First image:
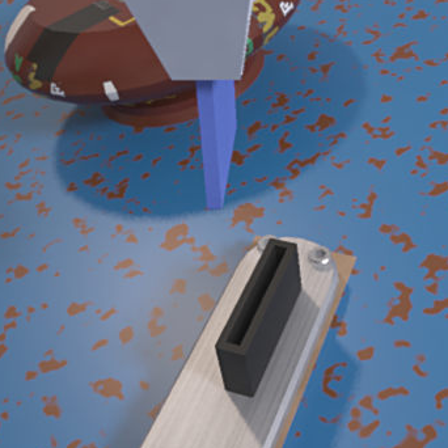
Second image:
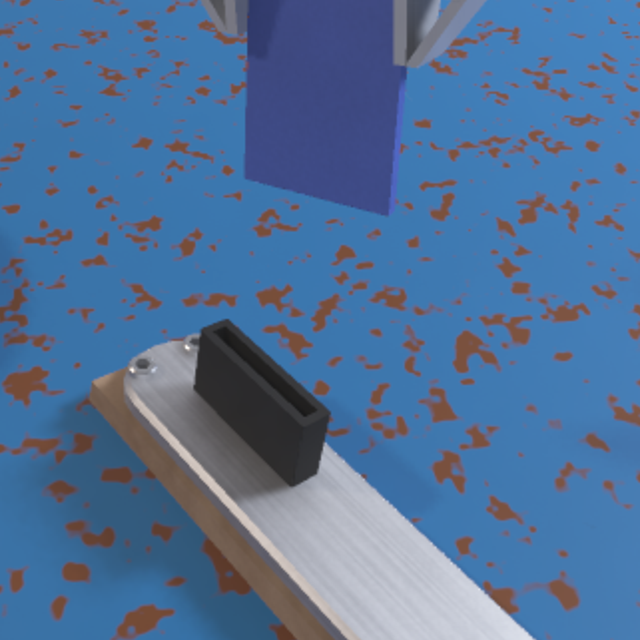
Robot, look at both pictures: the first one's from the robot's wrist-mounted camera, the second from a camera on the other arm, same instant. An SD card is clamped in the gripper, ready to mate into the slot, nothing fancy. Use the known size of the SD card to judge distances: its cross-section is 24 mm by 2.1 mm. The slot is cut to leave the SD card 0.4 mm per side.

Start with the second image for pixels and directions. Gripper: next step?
Swing the SD card's rear end 7° right and 7° to the near side, pivoting on its leading end. Twist it 19° clockwise, as seen from its rear end. Move the SD card 3.7 mm left and 3.2 mm to the far side. Then push it straight in.
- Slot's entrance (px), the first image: (258, 292)
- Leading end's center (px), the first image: (223, 165)
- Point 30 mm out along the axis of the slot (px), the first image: (239, 177)
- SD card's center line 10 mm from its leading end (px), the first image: (219, 110)
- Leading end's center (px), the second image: (317, 195)
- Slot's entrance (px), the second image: (263, 369)
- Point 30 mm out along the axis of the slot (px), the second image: (288, 220)
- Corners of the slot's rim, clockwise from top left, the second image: (212, 331), (225, 325), (318, 410), (304, 417)
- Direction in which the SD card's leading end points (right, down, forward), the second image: [-0.04, 0.92, 0.39]
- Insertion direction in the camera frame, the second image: [-0.14, 0.85, 0.50]
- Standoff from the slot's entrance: 37.1 mm
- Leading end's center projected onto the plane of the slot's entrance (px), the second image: (282, 385)
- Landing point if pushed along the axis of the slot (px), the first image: (249, 312)
